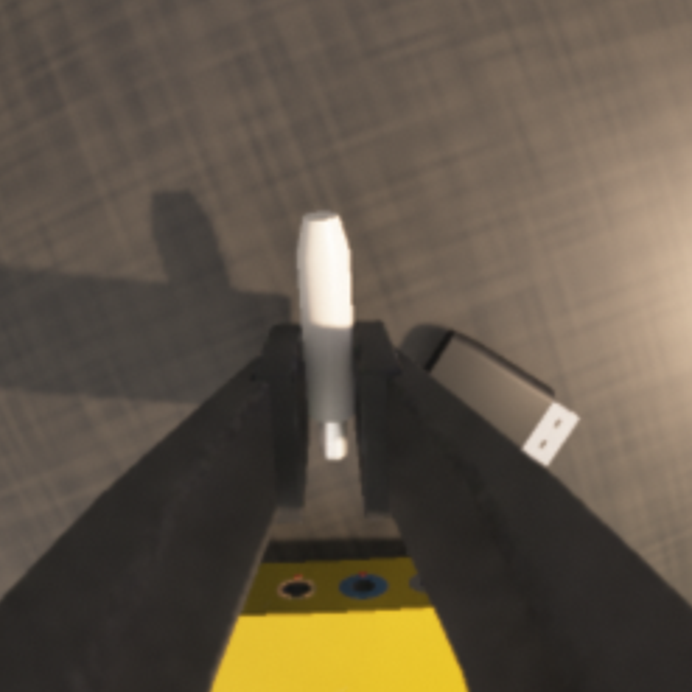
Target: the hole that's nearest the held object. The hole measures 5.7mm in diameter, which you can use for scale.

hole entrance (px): x=363, y=586
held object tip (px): x=334, y=454
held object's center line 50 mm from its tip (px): x=321, y=230
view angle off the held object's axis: 56 deg
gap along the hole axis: 32.4 mm
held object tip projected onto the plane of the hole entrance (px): x=340, y=584
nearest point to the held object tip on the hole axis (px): x=358, y=455
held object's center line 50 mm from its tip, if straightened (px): x=324, y=219
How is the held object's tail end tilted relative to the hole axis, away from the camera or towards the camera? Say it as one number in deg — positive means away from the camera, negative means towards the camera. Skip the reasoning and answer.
-14
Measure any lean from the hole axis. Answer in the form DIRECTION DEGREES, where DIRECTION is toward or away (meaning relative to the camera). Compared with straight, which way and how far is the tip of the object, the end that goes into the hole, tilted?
away 14
